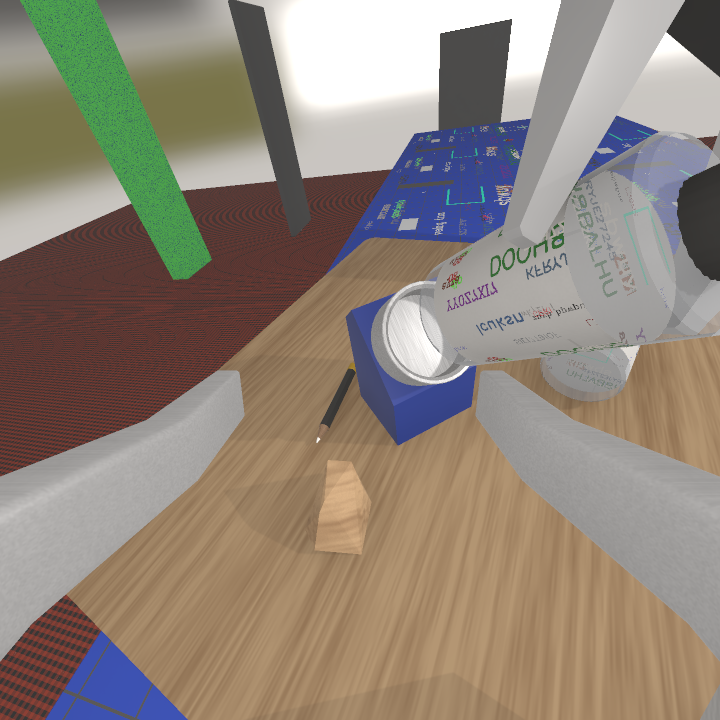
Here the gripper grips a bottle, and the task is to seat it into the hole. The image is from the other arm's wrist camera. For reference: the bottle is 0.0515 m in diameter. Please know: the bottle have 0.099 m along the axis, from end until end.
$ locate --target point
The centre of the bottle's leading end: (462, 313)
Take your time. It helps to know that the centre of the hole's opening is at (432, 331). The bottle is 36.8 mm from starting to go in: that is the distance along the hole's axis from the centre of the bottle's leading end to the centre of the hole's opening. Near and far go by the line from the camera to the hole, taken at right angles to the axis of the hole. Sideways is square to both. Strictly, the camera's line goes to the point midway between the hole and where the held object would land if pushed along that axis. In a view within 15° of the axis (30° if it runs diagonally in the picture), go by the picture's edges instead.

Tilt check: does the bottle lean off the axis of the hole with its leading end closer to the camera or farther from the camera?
closer

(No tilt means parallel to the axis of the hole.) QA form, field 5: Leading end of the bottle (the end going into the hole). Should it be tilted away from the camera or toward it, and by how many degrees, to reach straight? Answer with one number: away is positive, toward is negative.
8°

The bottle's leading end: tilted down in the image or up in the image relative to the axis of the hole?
up

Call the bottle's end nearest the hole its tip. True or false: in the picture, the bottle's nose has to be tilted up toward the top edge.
False

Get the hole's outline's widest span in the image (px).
91

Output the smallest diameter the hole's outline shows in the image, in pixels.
82

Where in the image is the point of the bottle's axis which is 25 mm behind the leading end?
(503, 298)

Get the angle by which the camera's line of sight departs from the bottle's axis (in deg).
42

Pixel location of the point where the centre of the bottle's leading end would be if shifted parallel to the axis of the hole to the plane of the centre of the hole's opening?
(428, 328)

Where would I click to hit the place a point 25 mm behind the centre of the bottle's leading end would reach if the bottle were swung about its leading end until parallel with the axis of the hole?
(495, 297)

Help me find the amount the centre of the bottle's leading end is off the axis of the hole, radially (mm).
2.7
